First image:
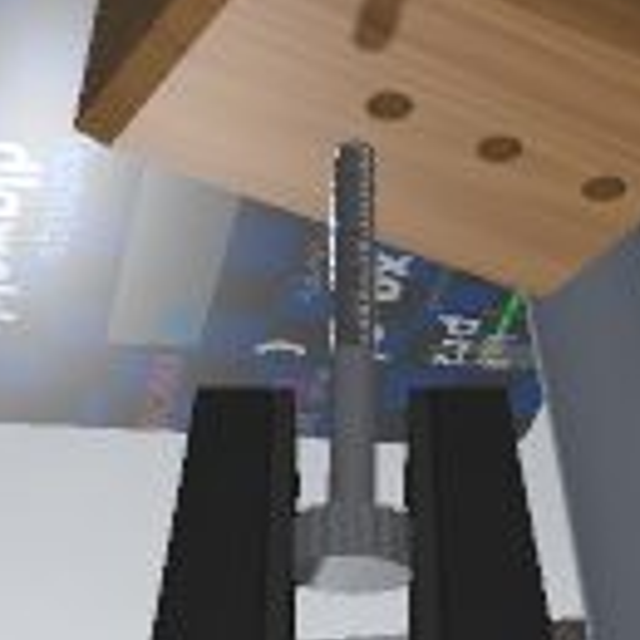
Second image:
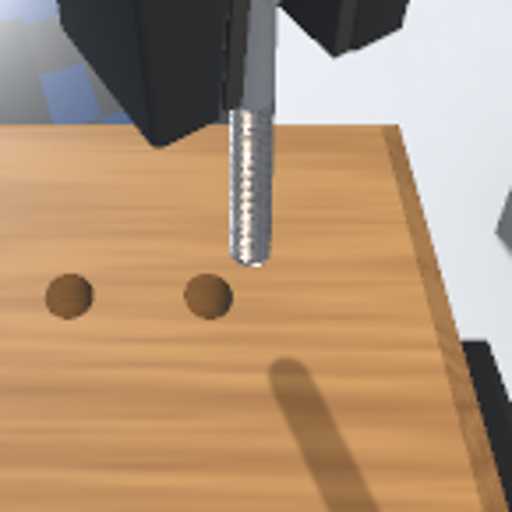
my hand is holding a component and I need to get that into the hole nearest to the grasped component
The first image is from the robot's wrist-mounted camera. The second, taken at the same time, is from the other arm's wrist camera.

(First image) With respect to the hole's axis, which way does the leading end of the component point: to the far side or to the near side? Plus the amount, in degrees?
5.5 degrees to the near side

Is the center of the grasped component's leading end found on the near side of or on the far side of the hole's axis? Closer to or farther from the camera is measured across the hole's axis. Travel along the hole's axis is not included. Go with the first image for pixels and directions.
near side

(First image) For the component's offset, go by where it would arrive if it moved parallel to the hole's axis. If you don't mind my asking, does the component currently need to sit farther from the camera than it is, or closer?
farther

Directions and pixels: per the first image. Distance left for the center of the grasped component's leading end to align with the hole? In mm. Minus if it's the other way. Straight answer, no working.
-2.6

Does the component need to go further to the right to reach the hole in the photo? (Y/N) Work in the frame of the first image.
Y

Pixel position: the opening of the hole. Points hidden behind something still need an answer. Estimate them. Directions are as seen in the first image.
(388, 106)

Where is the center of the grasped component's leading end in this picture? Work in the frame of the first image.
(354, 151)

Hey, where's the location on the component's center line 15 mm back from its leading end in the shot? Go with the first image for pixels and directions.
(353, 366)

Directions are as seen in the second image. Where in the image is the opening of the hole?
(208, 296)

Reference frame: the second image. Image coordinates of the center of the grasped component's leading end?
(249, 250)

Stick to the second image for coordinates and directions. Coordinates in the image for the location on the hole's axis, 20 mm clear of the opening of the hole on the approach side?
(220, 102)

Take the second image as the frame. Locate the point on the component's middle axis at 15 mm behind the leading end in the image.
(252, 85)

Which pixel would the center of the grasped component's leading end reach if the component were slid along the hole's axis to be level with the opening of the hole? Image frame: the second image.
(246, 290)

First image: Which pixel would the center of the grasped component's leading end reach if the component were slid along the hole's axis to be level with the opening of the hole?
(354, 97)

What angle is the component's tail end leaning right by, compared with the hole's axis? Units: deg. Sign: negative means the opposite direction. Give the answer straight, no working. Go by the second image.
-3.0

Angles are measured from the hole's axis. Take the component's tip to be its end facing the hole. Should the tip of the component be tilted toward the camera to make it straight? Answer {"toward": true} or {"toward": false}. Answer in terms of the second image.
{"toward": false}

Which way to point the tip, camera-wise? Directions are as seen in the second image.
Away from the camera.
